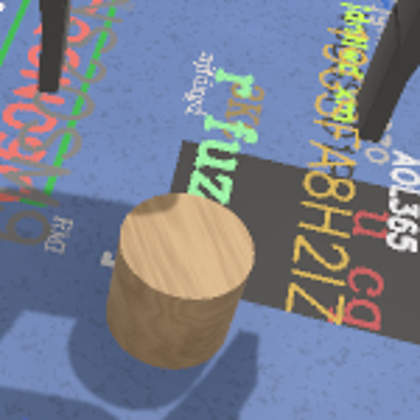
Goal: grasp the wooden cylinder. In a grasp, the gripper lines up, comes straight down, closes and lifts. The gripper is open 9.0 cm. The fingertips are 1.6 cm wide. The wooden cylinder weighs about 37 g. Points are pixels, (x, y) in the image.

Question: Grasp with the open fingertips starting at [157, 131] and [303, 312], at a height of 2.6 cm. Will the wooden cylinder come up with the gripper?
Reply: No
